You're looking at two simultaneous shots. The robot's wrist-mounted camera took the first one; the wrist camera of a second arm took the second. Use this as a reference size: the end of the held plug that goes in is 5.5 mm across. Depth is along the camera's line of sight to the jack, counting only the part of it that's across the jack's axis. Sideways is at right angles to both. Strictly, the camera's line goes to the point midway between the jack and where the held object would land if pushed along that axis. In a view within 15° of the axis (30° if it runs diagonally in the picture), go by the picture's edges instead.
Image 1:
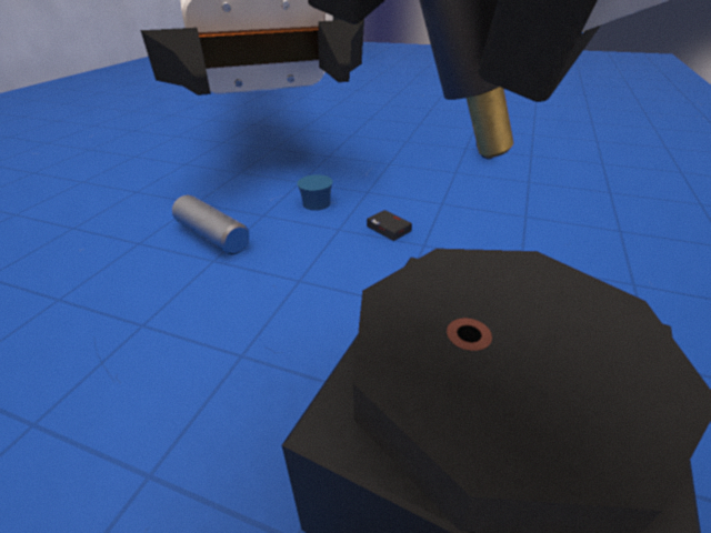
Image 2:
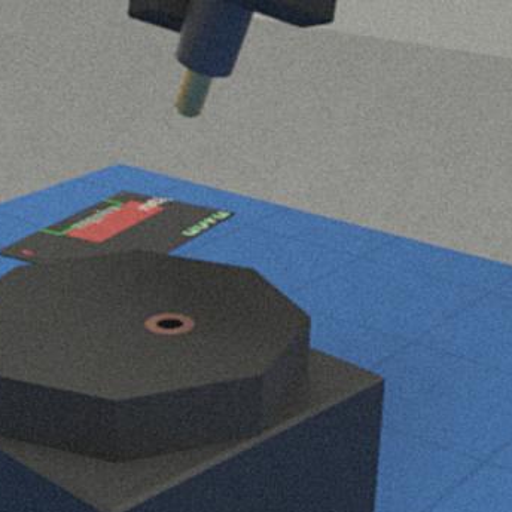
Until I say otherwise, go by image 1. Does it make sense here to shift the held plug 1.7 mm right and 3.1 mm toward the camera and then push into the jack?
Not yet. That move goes the wrong way. Swing the held plug's tail end 20.8° right, pivoting on its leading end. Move the held plug 1.7 mm right and 3.1 mm away from the camera. Then slide it straight in.
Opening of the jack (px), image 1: x=469, y=333
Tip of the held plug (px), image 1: x=496, y=152
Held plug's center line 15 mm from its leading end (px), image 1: x=476, y=55
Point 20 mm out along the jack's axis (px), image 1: x=483, y=264
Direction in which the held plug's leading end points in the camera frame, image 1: [0.36, 0.80, 0.48]
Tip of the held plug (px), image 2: x=186, y=112
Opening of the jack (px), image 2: x=169, y=324
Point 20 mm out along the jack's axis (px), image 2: x=169, y=233
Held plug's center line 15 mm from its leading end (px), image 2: x=210, y=43
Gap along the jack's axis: 44.5 mm
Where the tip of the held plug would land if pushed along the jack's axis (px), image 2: x=185, y=321
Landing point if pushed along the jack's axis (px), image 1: x=459, y=341
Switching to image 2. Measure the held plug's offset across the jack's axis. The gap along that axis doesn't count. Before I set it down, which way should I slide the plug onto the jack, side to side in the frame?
Left
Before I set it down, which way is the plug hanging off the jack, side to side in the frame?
Right
